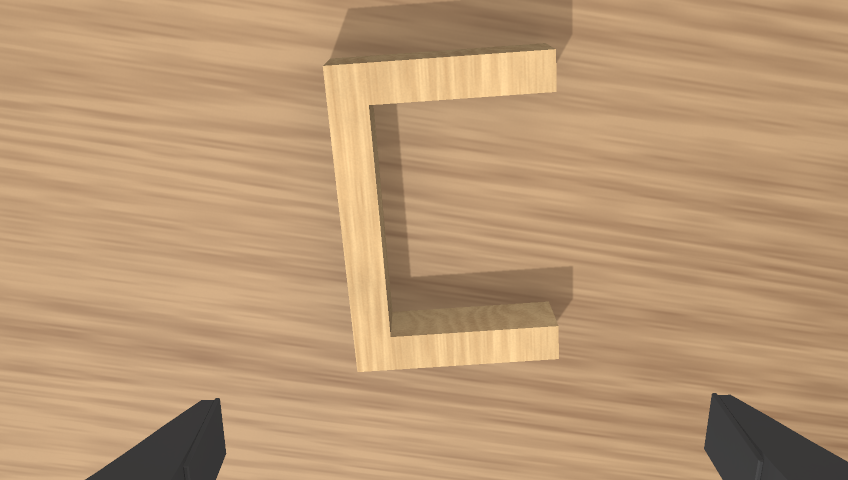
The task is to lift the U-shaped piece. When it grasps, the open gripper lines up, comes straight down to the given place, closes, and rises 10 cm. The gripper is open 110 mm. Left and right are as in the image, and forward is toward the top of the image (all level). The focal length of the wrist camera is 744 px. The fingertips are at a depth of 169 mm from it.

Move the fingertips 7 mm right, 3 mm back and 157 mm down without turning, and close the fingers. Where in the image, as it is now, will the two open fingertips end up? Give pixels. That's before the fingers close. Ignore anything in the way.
(330, 221) and (588, 219)

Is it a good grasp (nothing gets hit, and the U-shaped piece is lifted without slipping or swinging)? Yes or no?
Yes

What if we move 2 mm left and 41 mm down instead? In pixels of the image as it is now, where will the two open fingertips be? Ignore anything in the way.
(251, 341) and (646, 338)

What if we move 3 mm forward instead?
(222, 416) and (708, 411)

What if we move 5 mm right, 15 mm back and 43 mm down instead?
(283, 383) and (665, 380)

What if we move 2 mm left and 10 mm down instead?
(223, 402) and (682, 398)
